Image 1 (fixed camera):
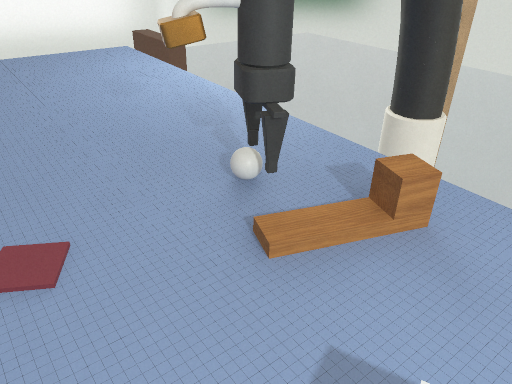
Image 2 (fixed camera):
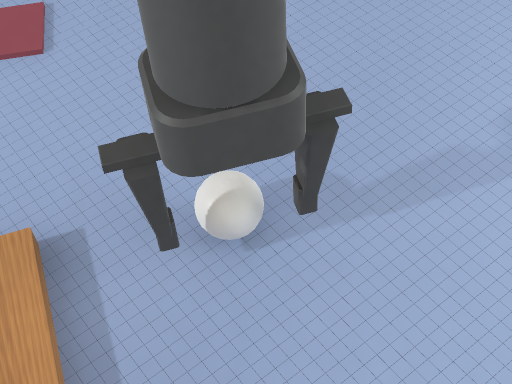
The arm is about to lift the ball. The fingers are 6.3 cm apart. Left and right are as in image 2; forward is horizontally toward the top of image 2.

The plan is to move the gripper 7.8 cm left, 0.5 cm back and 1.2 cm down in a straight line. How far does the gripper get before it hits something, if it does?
About 1.8 cm
